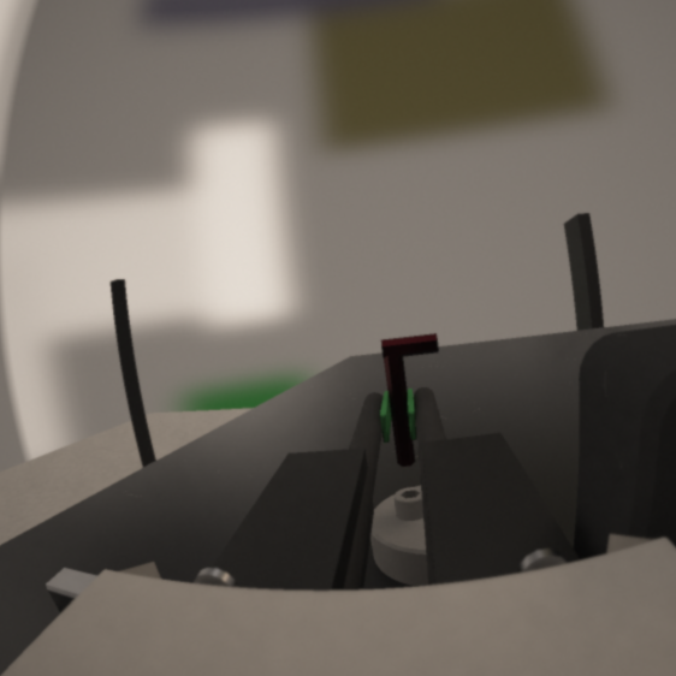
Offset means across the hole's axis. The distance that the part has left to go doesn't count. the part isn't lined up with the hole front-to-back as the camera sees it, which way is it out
back, away from the camera
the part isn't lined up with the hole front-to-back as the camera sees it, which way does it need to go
forward, toward the camera
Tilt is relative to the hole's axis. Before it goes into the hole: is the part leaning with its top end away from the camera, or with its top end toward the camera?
toward
